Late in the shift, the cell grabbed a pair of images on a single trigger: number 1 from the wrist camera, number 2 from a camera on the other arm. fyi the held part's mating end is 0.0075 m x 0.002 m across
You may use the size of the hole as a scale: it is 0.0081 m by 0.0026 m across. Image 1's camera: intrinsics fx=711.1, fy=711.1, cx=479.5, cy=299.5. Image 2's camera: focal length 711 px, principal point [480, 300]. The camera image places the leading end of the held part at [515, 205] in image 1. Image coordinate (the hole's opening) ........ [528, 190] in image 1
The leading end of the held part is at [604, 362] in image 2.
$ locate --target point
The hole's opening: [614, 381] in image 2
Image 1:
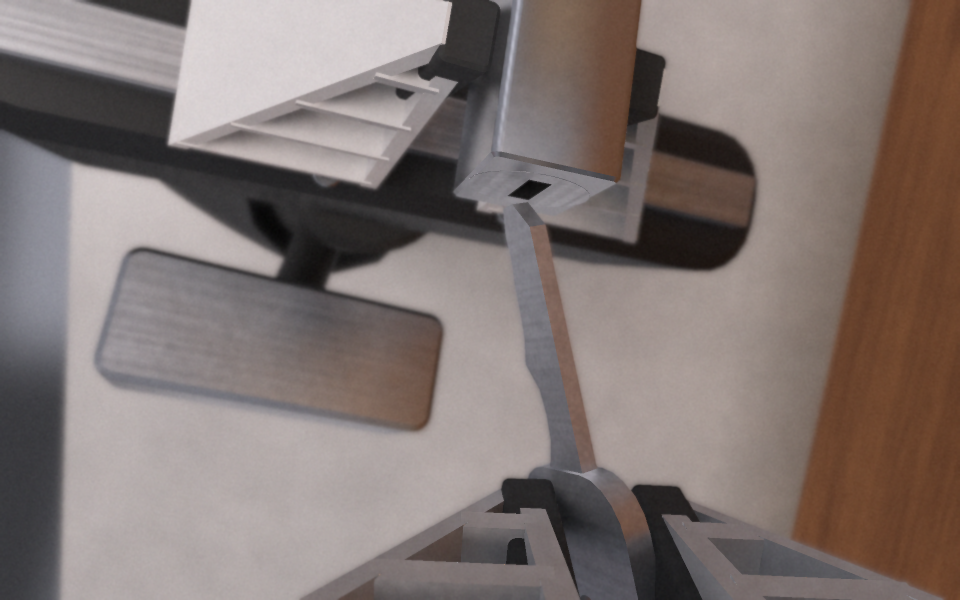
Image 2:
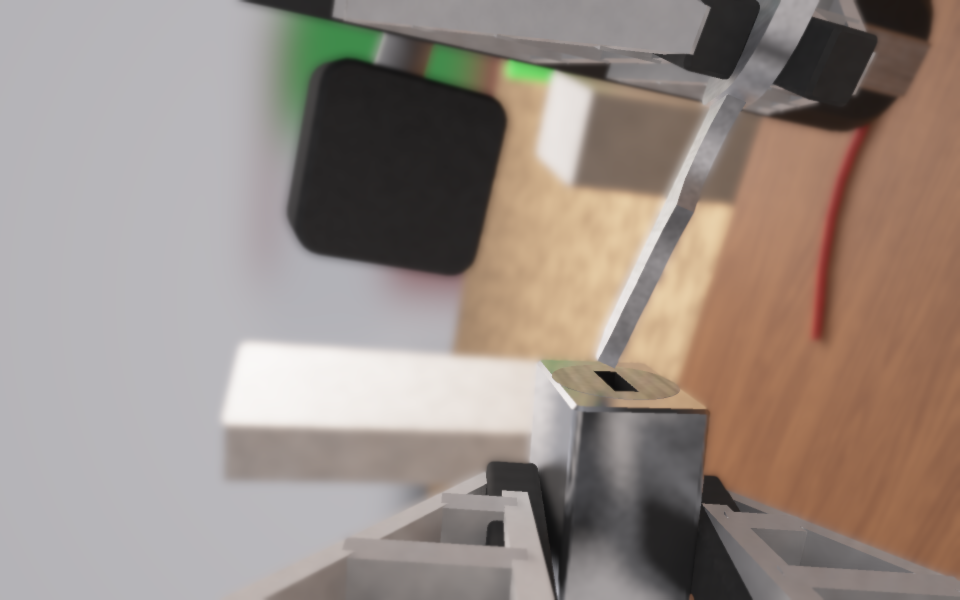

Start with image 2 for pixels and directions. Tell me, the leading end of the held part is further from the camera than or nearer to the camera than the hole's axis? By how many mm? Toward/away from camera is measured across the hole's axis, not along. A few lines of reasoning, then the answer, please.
Image 2: tip at [604, 362], hole at [614, 381]
Image 1: tip at [515, 205], hole at [528, 190]
Let g be the gap along the axis, d the offset away from image 2's camera, and s the offset to the right in image 2
s ≈ -1.2 mm
In image 2 it looks 1.8 mm out along the axis: 0.97 g + 0.25 d = 1.8
In image 1 it looks -1.3 mm across the axis (right is positive): 0.56 d + 0.83 s = -1.3
Solving: g = 2.0 mm, d = -0.5 mm
Answer: Nearer, 0.5 mm
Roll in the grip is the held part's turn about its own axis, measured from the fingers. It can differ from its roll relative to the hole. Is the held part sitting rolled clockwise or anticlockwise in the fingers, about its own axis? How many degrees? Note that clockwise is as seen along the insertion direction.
Clockwise, 23 degrees
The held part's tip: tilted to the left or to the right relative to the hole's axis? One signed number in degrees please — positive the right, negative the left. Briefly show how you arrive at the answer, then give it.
Tip at [604, 362]
30 mm back along its center line: [731, 97]
If it were straight, that would be at [630, 69]
The difference has a component of 104.9 px to the right
At about 10.25 px/mm, that's 104.9 / 10.25 = 10.2 mm
Its back end leans asin(10.2 / 30) = 20° that way, so its tip points to the left
Answer: -20
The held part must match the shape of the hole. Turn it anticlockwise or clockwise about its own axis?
Anticlockwise
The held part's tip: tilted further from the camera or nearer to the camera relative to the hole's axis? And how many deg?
Nearer, 6 degrees
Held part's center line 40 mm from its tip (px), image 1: [591, 562]
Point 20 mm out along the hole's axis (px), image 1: [504, 369]
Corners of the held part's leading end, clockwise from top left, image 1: [502, 208], [512, 204], [527, 202], [518, 206]
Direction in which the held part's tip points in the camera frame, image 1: [-0.21, -0.98, 0.01]
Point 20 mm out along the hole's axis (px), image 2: [632, 192]
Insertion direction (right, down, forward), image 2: [-0.06, 0.99, 0.15]
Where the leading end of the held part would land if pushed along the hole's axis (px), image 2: [603, 380]
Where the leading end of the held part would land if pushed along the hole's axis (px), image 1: [517, 187]
